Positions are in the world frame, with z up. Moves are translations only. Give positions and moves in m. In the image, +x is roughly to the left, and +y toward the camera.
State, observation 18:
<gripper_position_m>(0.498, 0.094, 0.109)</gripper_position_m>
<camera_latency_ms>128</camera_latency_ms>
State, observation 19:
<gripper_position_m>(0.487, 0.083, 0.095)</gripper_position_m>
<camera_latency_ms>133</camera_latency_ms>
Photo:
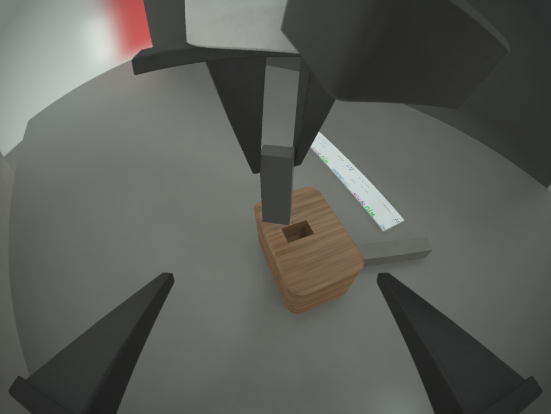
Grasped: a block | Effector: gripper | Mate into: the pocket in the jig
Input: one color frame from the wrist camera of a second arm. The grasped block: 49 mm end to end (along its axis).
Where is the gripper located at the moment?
(0.487, 0.083, 0.095)
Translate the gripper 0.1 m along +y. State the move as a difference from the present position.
(0.000, 0.100, 0.000)
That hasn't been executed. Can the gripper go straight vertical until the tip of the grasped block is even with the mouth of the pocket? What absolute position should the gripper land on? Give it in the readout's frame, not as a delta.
(0.487, 0.083, 0.083)
